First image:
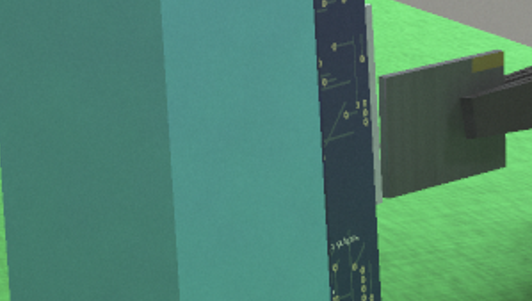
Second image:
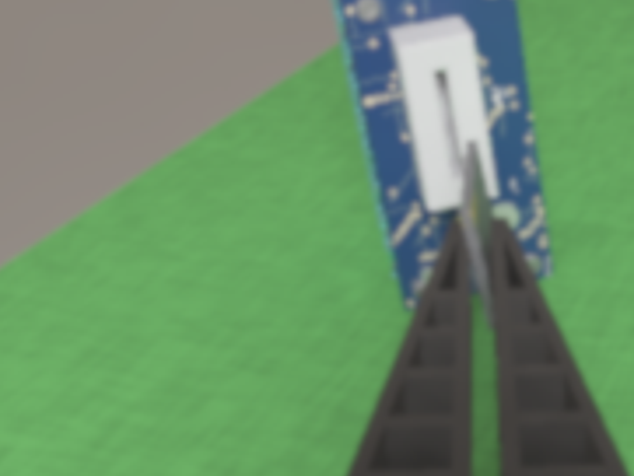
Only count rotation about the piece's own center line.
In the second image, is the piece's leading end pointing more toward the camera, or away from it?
away
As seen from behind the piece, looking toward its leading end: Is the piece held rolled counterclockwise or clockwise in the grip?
counterclockwise
